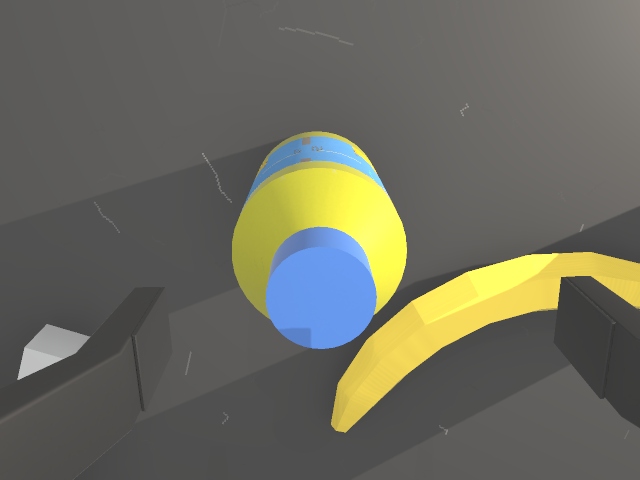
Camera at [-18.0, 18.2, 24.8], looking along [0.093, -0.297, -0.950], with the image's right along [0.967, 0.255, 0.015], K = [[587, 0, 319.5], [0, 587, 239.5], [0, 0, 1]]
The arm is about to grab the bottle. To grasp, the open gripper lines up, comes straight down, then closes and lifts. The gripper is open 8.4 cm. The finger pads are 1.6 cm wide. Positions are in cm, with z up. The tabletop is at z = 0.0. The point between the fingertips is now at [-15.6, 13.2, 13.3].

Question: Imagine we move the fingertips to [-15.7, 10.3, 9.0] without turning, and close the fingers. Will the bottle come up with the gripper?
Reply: No.
